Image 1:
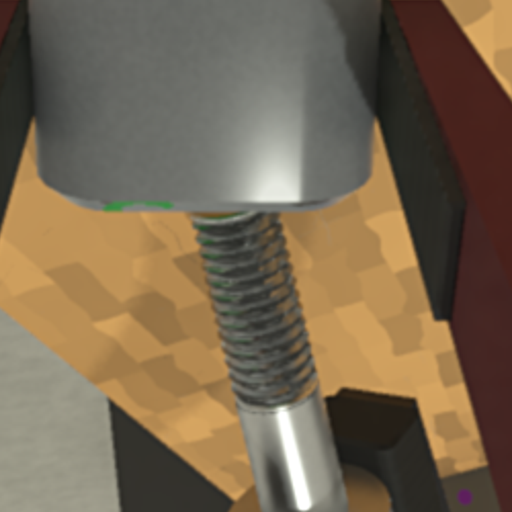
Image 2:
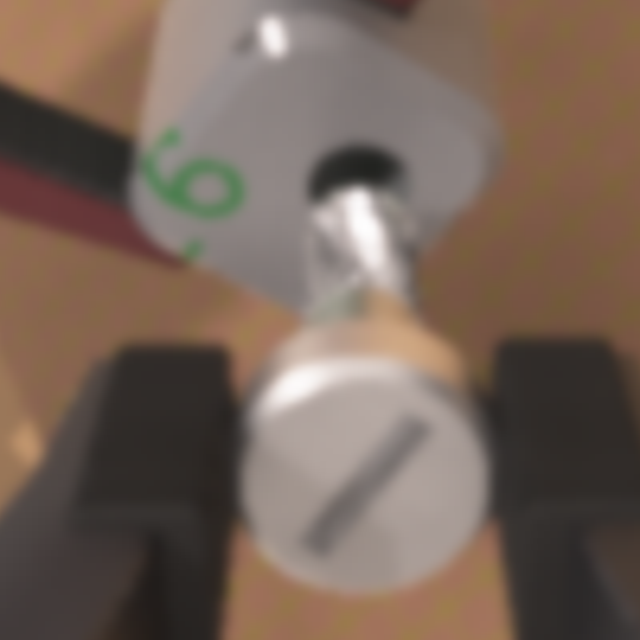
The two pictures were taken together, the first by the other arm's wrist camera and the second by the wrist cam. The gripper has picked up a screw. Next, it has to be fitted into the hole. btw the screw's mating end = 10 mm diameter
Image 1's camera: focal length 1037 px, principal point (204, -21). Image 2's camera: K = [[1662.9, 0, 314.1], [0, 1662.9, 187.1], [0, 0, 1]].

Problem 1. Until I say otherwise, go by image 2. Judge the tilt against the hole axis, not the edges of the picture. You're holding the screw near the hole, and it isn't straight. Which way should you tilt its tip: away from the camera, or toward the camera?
toward

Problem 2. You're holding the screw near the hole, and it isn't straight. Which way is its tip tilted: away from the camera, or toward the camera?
away
